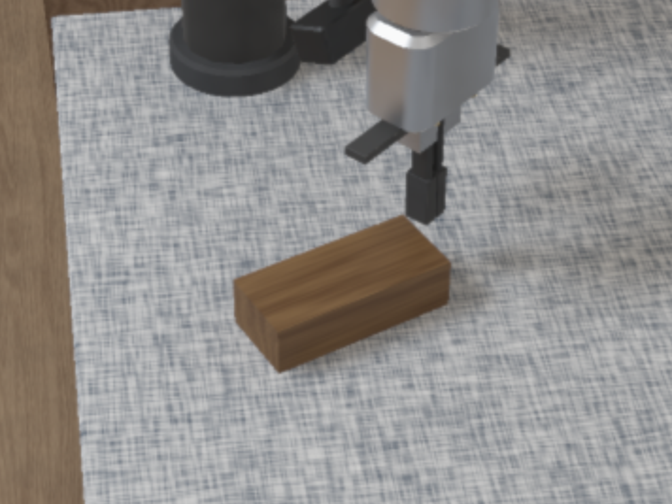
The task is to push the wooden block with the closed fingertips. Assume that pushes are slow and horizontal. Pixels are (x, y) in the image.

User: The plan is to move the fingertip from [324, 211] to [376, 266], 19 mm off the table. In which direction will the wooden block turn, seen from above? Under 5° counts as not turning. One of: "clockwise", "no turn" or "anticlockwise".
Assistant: clockwise
